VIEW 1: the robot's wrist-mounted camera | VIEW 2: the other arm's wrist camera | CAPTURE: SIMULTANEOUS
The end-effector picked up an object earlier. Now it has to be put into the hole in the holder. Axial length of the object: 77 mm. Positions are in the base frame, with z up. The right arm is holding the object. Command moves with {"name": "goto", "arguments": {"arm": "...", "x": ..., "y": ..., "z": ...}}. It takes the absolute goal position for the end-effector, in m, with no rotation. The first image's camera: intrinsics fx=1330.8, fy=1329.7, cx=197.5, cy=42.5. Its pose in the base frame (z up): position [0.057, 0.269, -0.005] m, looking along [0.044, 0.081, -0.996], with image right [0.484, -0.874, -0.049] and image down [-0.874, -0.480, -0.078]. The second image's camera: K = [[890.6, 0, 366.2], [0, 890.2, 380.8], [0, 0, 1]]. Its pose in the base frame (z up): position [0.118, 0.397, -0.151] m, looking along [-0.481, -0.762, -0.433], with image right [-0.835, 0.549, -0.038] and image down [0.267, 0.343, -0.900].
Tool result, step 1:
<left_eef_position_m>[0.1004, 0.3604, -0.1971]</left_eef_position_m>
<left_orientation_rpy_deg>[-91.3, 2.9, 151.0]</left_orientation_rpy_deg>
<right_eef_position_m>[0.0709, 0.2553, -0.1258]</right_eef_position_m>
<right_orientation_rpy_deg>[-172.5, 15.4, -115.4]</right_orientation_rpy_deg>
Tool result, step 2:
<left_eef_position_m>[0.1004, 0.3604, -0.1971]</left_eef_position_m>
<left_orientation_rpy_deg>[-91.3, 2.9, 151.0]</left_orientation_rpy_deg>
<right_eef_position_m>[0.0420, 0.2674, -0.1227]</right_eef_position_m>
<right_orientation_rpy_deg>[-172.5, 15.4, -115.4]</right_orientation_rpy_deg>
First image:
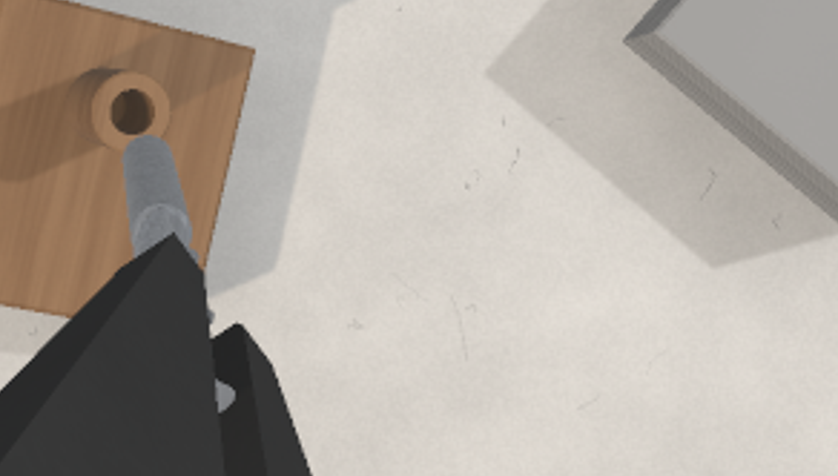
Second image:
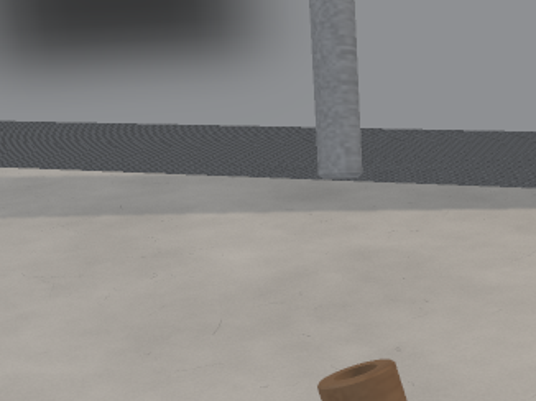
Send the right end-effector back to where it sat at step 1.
{"name": "goto", "arguments": {"arm": "right", "x": 0.0709, "y": 0.2553, "z": -0.1258}}

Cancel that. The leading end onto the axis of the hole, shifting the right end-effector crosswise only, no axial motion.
{"name": "goto", "arguments": {"arm": "right", "x": 0.0484, "y": 0.2653, "z": -0.1241}}

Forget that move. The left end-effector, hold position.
{"name": "goto", "arguments": {"arm": "left", "x": 0.1004, "y": 0.3604, "z": -0.1971}}
